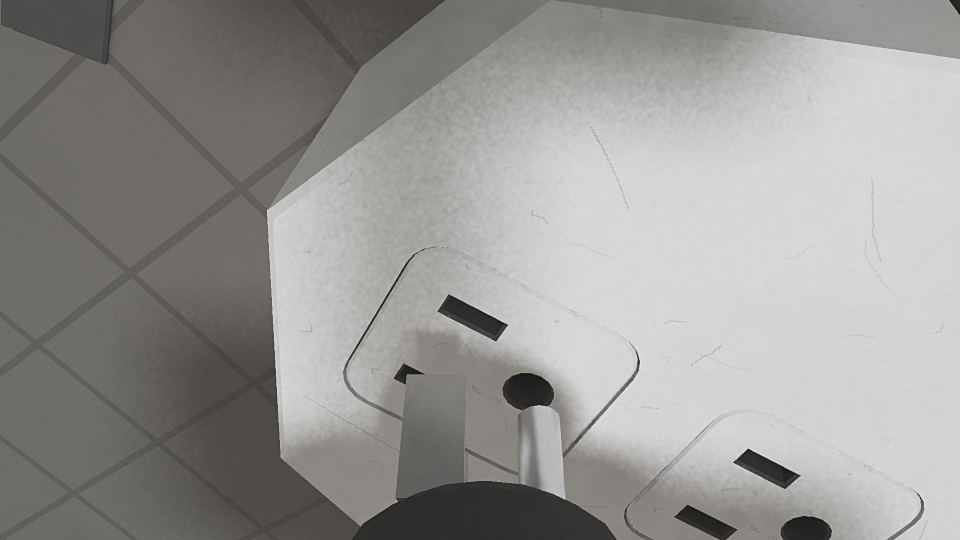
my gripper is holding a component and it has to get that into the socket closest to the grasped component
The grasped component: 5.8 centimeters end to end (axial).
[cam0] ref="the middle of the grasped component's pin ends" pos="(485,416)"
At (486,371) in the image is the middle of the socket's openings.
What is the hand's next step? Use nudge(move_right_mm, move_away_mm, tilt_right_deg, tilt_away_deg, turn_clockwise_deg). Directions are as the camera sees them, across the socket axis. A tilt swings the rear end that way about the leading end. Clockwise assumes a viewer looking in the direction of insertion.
nudge(-1.1, 2.4, -9, -3, 28)
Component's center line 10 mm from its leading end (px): (484,490)
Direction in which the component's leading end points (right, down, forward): [0.00, -0.64, 0.77]
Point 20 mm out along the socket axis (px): (456,497)
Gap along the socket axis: 10 mm
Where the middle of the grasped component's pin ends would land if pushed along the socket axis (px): (498,358)
